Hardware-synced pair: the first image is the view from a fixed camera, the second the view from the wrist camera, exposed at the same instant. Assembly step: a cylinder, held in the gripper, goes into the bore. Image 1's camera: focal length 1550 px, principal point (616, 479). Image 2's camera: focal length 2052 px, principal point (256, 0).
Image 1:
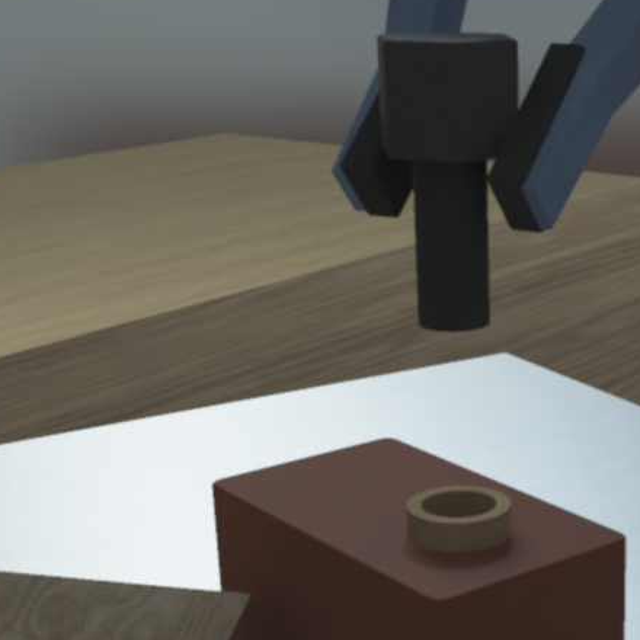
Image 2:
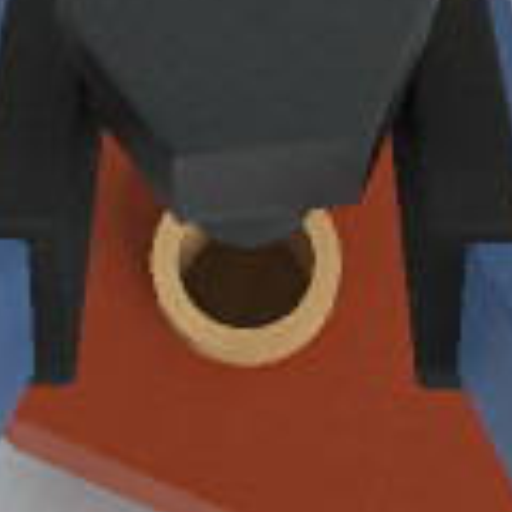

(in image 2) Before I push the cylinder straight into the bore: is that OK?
Yes. It's lined up and straight, so push it straight in.
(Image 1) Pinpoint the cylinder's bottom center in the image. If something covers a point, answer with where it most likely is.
(454, 322)
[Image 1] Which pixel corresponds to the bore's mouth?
(458, 503)
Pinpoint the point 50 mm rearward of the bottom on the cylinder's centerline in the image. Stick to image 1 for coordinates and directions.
(446, 40)
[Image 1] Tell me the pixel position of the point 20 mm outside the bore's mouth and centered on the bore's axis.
(456, 404)
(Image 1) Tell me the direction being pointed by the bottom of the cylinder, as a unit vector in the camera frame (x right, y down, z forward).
[-0.01, 0.94, 0.34]
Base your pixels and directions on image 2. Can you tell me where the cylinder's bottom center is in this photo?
(247, 174)
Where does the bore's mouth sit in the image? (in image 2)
(246, 260)
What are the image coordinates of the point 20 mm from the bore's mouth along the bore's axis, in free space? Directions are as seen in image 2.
(247, 216)
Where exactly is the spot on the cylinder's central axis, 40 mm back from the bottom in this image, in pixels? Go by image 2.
(251, 29)
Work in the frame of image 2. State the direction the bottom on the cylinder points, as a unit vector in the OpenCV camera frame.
[-0.01, 0.33, 0.94]
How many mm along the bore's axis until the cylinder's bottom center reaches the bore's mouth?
35.6 mm
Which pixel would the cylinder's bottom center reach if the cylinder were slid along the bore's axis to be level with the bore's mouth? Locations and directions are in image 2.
(245, 260)
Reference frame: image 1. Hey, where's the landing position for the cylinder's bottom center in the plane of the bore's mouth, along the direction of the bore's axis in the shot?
(458, 503)
